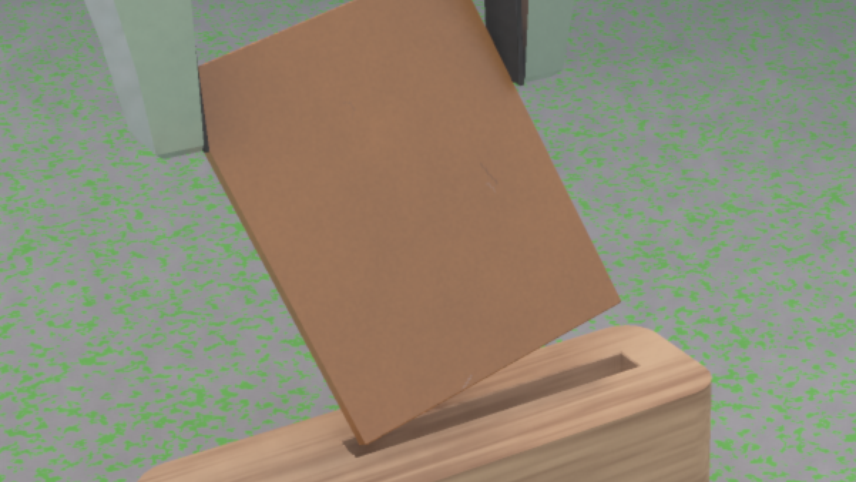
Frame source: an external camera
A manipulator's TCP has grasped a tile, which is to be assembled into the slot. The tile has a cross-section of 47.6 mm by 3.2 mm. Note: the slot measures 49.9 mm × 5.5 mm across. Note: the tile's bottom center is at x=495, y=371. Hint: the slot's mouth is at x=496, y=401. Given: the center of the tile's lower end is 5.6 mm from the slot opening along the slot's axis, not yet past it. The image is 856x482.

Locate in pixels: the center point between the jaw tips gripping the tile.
x=357, y=107
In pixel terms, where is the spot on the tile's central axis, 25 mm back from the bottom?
x=420, y=225
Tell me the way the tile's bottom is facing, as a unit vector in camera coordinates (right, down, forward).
[0.44, 0.89, 0.16]
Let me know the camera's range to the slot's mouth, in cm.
26.3 cm
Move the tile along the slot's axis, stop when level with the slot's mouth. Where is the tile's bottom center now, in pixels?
x=497, y=402
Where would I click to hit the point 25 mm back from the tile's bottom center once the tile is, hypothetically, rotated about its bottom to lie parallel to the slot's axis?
x=488, y=222
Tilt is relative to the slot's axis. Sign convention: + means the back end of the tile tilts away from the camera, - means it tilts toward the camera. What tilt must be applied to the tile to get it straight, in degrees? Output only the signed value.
-22
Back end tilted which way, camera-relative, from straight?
Away from the camera.
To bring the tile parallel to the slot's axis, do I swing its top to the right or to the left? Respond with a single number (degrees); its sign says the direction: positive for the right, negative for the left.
24
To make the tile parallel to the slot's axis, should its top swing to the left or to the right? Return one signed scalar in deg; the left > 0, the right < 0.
-24
